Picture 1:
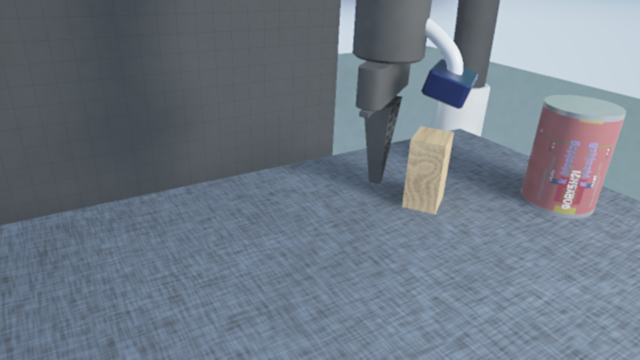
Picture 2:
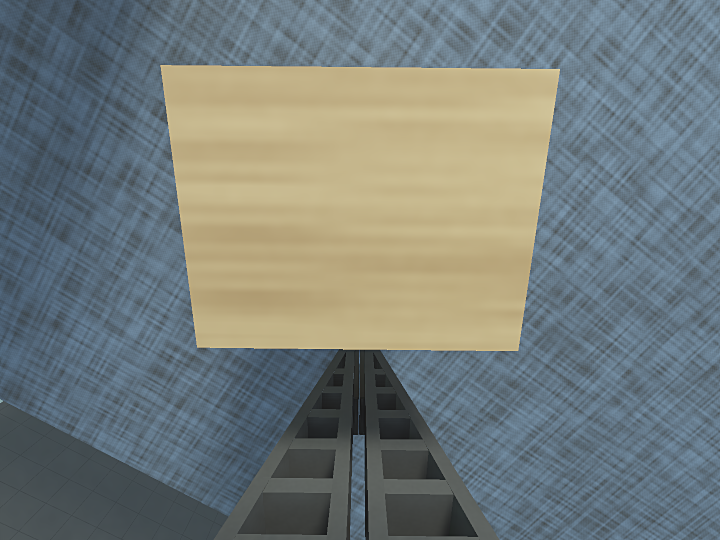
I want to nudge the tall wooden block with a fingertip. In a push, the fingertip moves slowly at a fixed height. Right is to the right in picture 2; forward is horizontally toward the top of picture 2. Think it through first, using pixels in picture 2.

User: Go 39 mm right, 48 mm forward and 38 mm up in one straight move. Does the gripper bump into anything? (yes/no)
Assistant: Path of the gripper's tip: (359, 356) to (549, 238)
Height above the table: 12 mm to 50 mm
After 42 mm, a finger hits the tall wooden block at (409, 459).
Answer: yes
